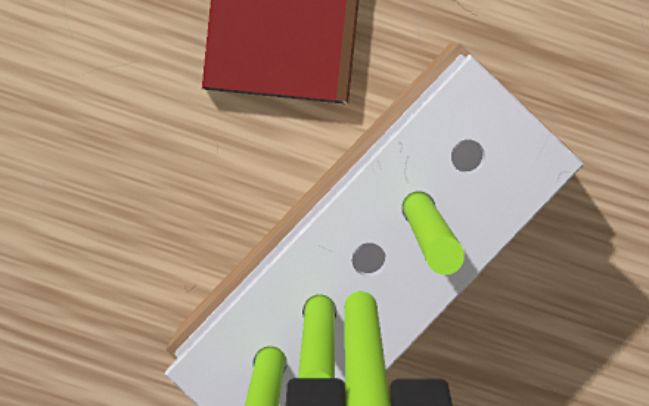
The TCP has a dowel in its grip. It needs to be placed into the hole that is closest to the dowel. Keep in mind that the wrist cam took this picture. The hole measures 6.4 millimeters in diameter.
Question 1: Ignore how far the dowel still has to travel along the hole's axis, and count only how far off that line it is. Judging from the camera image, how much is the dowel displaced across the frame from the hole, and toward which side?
2.2 mm toward the left
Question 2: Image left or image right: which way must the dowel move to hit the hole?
Image right
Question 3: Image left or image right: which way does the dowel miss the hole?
Image left
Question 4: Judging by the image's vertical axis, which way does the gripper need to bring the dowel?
Up
